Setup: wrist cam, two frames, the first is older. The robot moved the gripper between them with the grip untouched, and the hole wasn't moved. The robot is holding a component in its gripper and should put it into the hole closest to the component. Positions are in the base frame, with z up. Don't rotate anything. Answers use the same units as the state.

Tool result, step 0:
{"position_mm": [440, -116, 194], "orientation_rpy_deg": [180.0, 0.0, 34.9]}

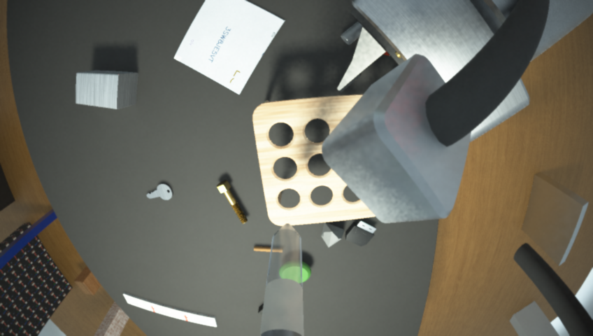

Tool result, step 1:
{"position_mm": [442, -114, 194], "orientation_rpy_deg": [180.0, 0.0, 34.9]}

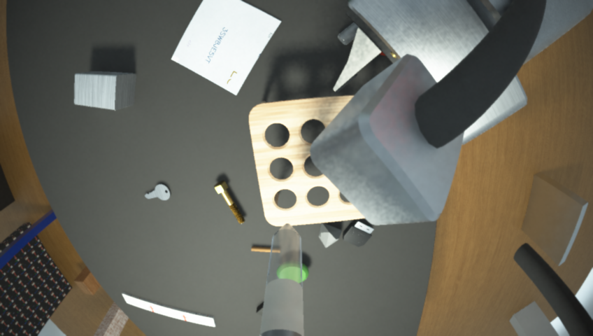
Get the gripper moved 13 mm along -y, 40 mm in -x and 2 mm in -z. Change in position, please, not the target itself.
[-40, -13, -2]
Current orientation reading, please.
[180.0, 0.0, 34.9]
